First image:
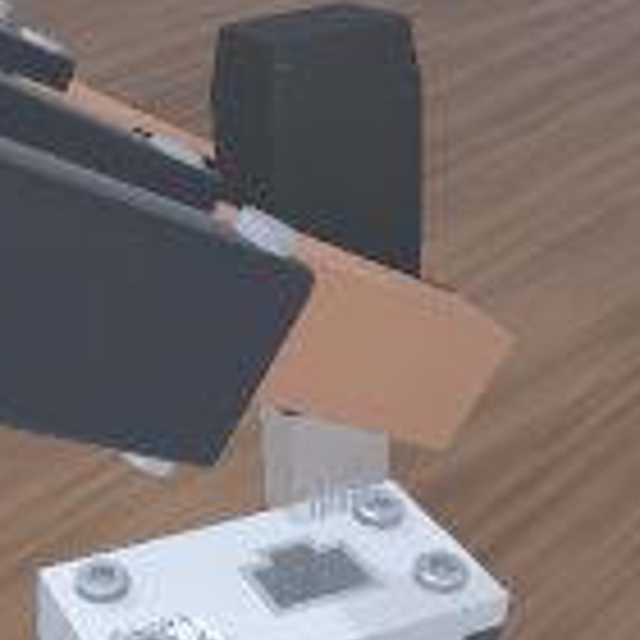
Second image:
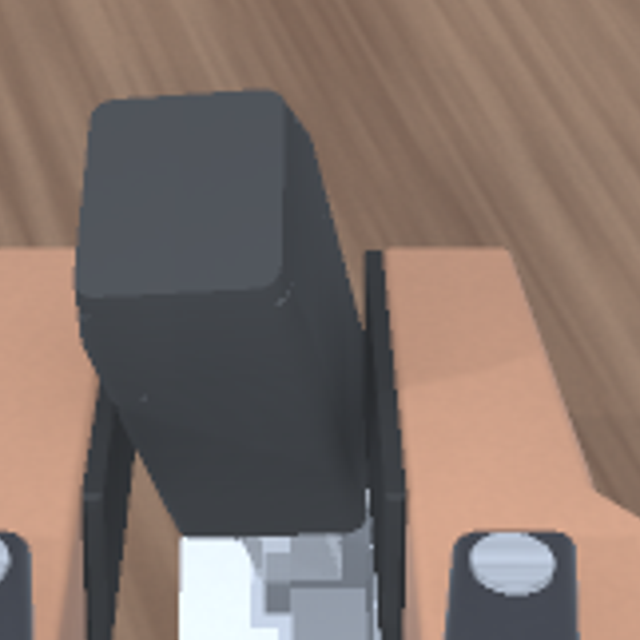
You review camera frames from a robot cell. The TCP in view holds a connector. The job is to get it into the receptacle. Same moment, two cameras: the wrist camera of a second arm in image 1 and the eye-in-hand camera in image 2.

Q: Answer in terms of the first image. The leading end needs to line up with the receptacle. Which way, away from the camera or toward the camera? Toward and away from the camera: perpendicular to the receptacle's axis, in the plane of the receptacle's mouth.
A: Toward

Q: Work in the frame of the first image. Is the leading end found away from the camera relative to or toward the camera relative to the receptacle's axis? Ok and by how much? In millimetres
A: Away, 3.5 mm

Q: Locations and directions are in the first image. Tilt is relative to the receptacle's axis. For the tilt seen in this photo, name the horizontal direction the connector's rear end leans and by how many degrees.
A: Left, 8°

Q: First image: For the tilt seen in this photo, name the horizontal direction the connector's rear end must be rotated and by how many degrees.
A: Right, 8°

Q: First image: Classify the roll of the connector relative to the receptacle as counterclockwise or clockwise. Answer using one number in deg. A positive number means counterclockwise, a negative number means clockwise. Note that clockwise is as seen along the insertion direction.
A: -2

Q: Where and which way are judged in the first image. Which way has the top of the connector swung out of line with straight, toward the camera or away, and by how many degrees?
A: Away from the camera, 5°
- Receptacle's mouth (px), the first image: (311, 576)
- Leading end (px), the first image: (326, 501)
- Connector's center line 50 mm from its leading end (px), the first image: (312, 36)
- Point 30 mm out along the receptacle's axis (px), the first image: (341, 343)
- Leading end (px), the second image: (302, 511)
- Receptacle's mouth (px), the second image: (332, 583)
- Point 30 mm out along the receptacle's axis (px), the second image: (340, 408)
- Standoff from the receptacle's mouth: 8.2 mm
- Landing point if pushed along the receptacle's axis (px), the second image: (302, 554)
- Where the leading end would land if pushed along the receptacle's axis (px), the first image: (319, 558)

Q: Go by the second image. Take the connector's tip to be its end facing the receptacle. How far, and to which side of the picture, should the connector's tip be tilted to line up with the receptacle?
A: 9° to the left

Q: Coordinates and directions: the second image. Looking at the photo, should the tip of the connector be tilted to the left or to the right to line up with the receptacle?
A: To the left.
